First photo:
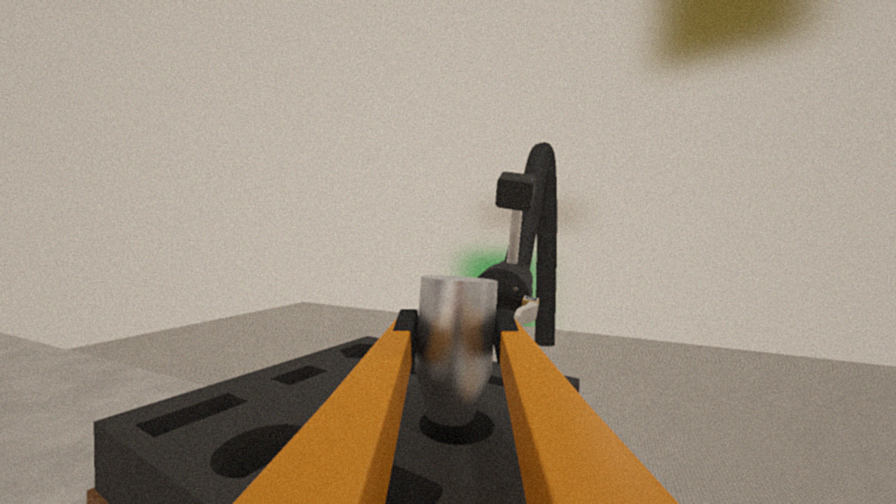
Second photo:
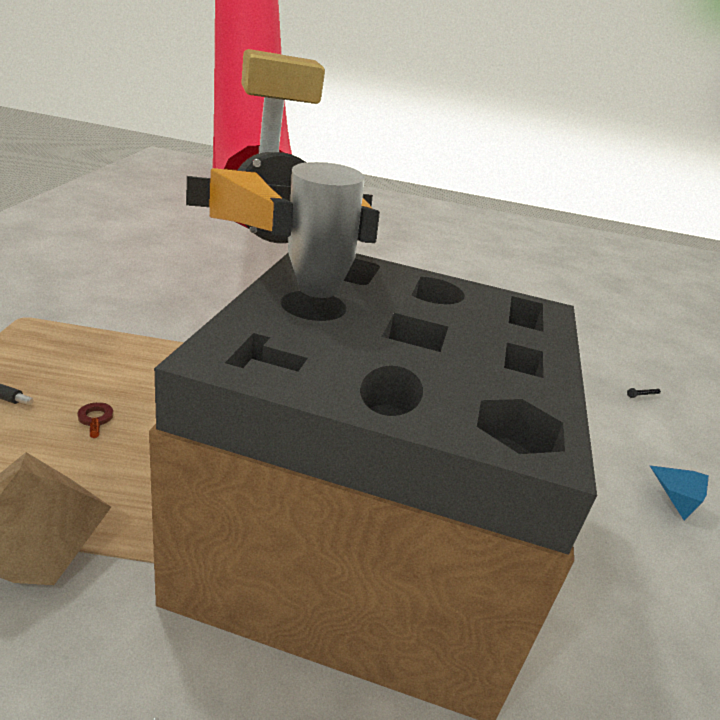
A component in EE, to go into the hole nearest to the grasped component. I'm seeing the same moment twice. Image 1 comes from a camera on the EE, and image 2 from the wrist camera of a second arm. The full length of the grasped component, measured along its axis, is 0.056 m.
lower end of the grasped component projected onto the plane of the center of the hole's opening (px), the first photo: x=449, y=430
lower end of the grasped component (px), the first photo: x=449, y=414
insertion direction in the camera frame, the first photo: [-0.02, 1.00, 0.03]
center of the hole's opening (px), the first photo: x=456, y=423
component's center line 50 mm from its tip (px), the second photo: x=327, y=186
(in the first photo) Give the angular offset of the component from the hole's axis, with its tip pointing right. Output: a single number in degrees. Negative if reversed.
-3
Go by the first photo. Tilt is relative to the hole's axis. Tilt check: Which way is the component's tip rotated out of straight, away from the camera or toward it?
The tip is rotated 3° toward the camera.
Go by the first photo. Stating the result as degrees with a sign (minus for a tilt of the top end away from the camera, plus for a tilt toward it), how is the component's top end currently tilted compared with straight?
-3°
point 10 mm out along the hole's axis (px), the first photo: x=456, y=400
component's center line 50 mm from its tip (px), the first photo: x=458, y=293
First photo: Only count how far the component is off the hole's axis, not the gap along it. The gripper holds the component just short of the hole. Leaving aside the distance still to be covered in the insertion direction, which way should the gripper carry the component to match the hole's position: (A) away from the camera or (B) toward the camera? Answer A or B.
A
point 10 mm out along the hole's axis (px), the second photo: x=316, y=286
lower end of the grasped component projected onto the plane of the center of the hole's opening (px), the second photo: x=317, y=300
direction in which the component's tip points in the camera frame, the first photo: [-0.07, 1.00, -0.01]
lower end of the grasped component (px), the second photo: x=318, y=288
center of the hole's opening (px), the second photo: x=313, y=305
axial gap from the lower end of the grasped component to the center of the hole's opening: 6.3 mm
